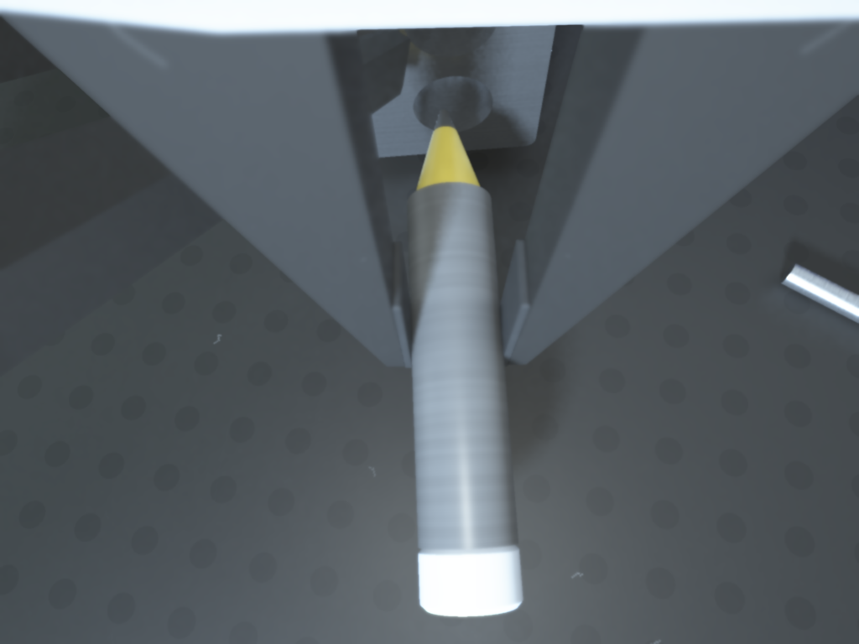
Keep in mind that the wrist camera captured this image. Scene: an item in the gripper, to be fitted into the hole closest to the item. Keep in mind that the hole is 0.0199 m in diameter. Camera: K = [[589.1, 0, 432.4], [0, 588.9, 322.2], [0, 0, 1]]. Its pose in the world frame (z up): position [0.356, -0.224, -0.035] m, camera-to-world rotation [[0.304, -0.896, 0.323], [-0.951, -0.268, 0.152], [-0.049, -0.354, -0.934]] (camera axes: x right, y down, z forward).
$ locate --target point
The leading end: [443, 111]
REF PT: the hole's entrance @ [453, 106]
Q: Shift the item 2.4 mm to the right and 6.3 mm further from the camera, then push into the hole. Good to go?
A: No. Tilt the item's rear end 4° nearer to the camera, pivoting on its leading end. Then make that move, and slide it straight in.

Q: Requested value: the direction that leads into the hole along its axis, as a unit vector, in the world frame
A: [0.93, 0.36, 0.00]

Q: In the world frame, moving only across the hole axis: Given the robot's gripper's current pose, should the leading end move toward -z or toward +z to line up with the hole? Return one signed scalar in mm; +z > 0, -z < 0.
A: -6.2

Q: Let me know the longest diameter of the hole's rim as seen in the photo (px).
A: 80 px

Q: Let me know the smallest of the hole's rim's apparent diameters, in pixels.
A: 55 px

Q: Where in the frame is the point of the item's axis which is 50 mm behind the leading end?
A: [455, 314]

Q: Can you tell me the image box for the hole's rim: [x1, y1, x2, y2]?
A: [413, 76, 492, 132]

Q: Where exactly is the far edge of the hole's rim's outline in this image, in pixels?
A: [454, 132]

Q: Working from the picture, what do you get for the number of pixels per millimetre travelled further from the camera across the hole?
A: 2.8

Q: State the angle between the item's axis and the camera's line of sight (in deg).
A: 54°

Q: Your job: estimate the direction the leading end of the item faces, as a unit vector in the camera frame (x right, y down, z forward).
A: [-0.04, -0.96, 0.29]

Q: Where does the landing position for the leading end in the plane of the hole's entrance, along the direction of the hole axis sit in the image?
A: [441, 88]
